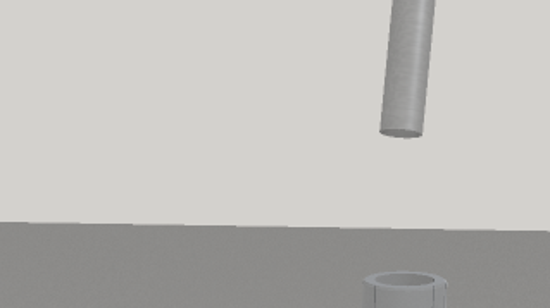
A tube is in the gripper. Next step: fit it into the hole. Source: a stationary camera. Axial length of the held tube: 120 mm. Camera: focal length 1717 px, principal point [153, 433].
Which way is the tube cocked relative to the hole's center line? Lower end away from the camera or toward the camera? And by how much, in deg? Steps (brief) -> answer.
If it were straight, the tube would be seen about 82° from end-on
It's seen about 102° from end-on
Its tail end leans 102 - 82 = 20° away from the camera, so its lower end points toward the camera
Final answer: 20° toward

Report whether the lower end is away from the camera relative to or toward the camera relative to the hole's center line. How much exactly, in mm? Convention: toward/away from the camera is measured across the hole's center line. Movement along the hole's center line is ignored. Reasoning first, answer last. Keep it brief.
Lower end at [401, 133], hole at [404, 279]
Gap along the axis ≈ 22.7 mm
Pushed straight in, it lands at [397, 269]
Its miss has a component of 10.4 px away from the camera
Scale that way ≈ 1.27 px/mm
Offset = 10.4 / 1.27 = 8.2 mm
Final answer: 8.2 mm away
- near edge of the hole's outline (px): [404, 286]
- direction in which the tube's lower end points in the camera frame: [-0.10, 0.99, -0.02]
